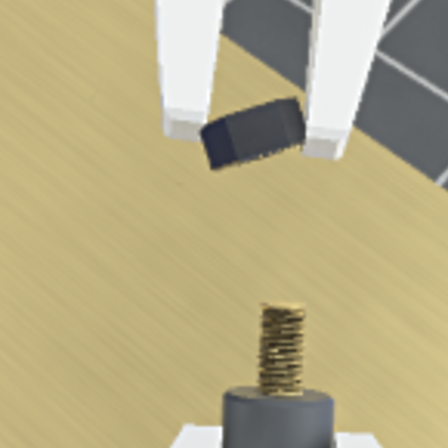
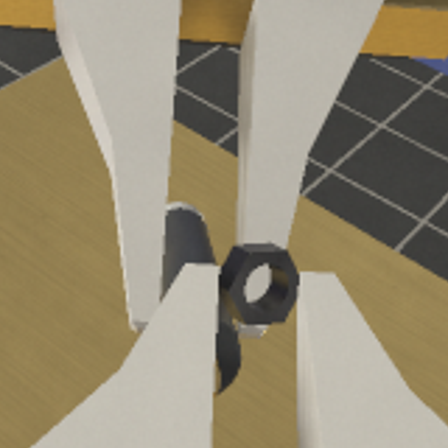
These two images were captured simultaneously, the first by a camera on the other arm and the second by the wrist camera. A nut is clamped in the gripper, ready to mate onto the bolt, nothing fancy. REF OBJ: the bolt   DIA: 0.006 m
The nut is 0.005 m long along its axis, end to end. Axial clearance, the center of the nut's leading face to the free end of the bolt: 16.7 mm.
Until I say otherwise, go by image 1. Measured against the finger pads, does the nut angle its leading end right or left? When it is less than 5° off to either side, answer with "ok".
Right
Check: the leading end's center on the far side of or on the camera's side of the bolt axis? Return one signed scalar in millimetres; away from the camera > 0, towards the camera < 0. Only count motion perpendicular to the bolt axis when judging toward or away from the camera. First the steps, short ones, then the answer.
Image 1: leading end at (261, 157), bolt at (283, 303)
Image 2: leading end at (249, 278), bolt at (201, 381)
Let g be the gap along the axis, d the offset away from image 1's camera, and s the offset to the right in image 1
s ≈ -3.4 mm
In image 1 it looks 15.3 mm out along the axis: 1.0 g + 0.07 d = 15.3
In image 2 it looks -12.0 mm out along the axis: 0.33 g + 0.91 d - 0.25 s = -12.0
Solving: g = 16.7 mm, d = -20.2 mm
Answer: -20.2
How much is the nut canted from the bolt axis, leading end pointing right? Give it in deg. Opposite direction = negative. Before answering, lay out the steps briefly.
Leading end at (261, 157)
10 mm back along its center line: (233, 67)
If it were straight, that would be at (266, 63)
The difference has a component of 33.0 px left
At about 9.43 px/mm, that's 33.0 / 9.43 = 3.5 mm
Its tail end leans asin(3.5 / 10) = 20° that way, so its leading end points right
Answer: 20
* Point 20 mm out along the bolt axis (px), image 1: (292, 140)
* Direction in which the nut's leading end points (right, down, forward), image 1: [0.30, 0.95, 0.02]
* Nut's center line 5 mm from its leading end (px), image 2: (266, 288)
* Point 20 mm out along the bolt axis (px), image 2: (209, 432)
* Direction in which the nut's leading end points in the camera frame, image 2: [-0.42, -0.06, 0.91]
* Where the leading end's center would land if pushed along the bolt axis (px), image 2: (239, 251)
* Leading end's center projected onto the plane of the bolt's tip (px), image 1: (253, 314)
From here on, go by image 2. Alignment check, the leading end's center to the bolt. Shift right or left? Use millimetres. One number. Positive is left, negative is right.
10.1
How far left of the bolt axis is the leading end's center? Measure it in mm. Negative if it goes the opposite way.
-10.1
